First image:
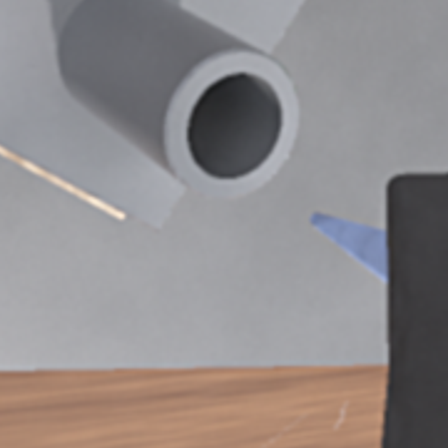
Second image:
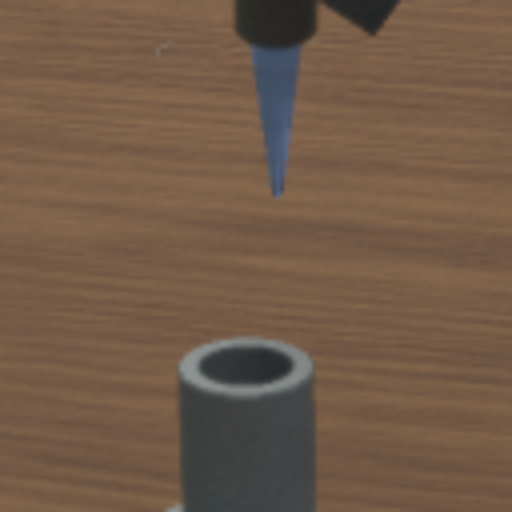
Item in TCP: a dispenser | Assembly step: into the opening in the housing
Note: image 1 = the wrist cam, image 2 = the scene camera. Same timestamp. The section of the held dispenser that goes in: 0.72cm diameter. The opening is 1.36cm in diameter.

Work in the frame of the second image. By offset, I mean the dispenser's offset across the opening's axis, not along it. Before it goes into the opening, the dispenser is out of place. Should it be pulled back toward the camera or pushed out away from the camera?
Pulled back
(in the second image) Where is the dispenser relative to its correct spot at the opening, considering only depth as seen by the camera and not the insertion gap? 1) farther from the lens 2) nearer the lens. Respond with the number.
1
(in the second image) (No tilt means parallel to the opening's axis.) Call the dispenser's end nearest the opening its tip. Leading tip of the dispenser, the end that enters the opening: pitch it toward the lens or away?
Toward the lens
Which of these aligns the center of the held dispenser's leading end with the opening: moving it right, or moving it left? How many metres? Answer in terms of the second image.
Left, 0.0047 m
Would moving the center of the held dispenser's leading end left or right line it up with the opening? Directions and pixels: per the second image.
Left
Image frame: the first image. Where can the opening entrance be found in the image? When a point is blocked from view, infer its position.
[235, 127]
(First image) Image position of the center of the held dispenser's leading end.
[315, 219]
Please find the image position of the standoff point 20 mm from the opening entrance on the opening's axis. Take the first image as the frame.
[325, 185]
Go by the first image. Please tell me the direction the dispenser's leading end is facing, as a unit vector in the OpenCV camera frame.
[-0.58, -0.39, 0.72]
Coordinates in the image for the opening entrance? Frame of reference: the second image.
[246, 365]
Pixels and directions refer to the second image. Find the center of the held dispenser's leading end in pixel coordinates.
[277, 195]
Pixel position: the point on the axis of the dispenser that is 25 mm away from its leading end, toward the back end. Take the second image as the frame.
[275, 26]
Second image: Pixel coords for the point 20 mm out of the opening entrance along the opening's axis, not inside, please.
[243, 232]
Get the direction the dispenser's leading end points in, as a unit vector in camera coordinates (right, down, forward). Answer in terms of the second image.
[0.00, 0.79, 0.62]
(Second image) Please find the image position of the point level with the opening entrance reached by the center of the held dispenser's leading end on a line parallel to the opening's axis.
[279, 363]
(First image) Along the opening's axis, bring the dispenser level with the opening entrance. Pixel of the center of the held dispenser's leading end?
[202, 140]
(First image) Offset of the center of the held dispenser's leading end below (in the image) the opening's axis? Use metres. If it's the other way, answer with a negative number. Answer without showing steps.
0.0036
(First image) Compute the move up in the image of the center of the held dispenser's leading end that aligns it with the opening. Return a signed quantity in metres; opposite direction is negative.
0.0036
